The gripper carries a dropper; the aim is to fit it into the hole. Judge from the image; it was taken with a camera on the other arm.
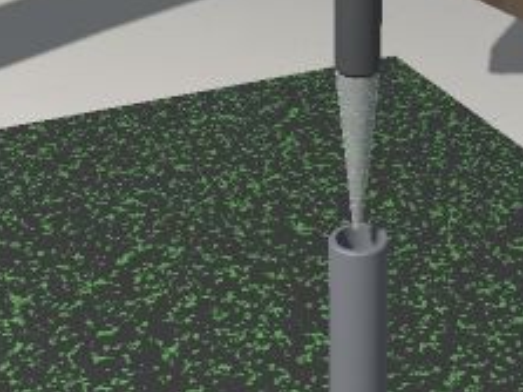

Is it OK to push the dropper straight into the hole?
Yes. It's lined up and straight, so push it straight in.

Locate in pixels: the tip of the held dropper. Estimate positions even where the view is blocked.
[357, 227]

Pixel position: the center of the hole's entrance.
[358, 237]

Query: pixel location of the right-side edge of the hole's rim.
[381, 237]

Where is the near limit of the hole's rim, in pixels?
[358, 250]

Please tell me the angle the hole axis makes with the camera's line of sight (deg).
59 degrees

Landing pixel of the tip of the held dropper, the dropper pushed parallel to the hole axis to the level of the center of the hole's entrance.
[357, 237]

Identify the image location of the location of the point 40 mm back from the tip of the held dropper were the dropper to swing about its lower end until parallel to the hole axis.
[357, 48]
